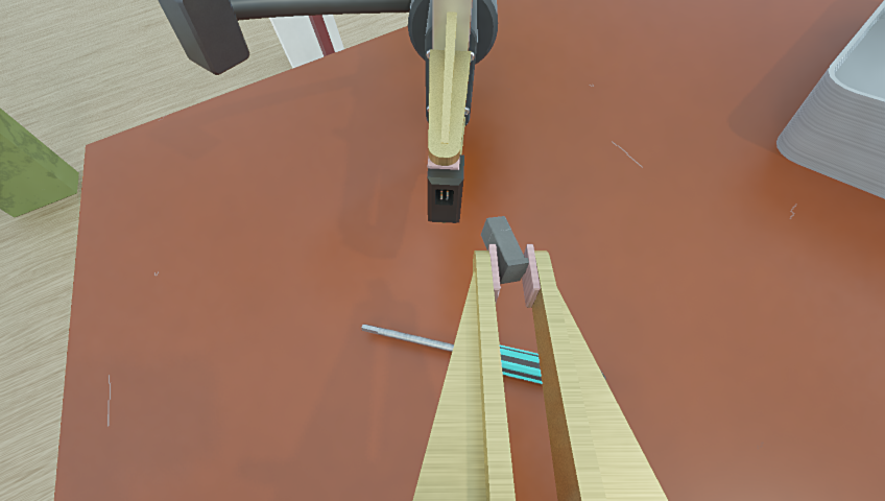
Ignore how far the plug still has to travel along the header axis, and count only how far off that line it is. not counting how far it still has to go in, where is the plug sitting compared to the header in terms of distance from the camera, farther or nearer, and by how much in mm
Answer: nearer, 13.3 mm
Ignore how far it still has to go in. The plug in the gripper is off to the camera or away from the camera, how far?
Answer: To the camera, 13.3 mm.
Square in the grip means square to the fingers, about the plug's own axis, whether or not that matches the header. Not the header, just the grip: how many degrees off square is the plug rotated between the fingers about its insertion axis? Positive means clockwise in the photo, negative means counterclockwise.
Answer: 8.2°
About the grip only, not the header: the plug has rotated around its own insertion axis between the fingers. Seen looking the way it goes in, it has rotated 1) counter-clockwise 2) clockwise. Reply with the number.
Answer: 2
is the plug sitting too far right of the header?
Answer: yes
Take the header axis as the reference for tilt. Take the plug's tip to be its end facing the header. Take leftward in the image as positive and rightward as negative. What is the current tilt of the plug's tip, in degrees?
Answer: 18.4°
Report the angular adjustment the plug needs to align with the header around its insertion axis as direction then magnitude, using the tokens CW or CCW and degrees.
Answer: CCW 8.0
